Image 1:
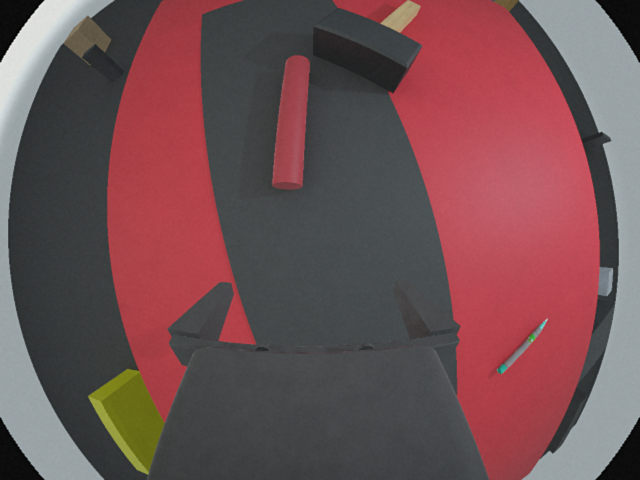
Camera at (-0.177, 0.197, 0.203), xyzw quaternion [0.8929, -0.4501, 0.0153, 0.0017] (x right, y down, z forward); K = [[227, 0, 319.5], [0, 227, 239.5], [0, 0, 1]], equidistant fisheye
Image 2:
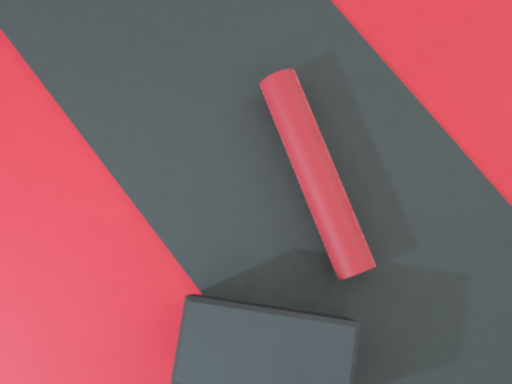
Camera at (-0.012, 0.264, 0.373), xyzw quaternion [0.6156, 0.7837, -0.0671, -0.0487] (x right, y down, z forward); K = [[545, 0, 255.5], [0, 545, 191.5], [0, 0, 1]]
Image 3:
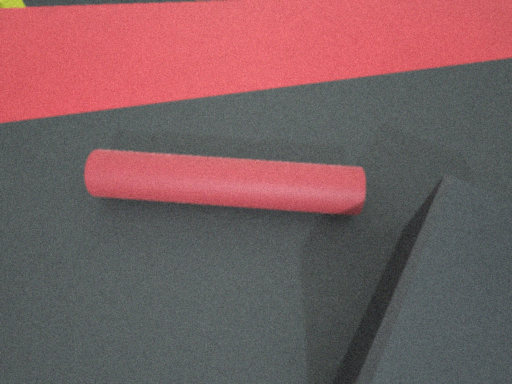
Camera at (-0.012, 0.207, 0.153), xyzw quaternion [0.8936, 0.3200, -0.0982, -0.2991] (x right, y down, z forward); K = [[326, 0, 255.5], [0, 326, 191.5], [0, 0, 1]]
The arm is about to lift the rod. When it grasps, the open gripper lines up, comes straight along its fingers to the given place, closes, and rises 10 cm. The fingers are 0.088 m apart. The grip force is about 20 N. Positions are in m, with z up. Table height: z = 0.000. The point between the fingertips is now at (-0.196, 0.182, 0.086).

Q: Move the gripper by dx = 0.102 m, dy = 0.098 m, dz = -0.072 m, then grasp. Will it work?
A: Yes.

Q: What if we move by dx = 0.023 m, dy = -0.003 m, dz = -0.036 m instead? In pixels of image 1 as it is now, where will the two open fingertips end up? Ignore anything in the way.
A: (272, 253) and (398, 252)

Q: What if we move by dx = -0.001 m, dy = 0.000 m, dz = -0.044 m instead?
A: (252, 277) and (373, 276)

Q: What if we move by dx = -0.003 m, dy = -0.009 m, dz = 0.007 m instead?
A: (239, 306) and (408, 304)

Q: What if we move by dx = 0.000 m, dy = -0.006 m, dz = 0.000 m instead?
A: (241, 295) and (402, 293)

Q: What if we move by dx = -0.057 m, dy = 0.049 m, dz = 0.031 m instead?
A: (105, 314) and (243, 339)

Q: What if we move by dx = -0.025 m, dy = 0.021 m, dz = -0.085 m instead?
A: (232, 277) and (327, 278)

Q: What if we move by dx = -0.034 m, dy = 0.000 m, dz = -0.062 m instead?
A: (237, 304) and (343, 305)

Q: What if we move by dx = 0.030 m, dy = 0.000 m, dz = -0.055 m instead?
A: (279, 243) and (391, 242)
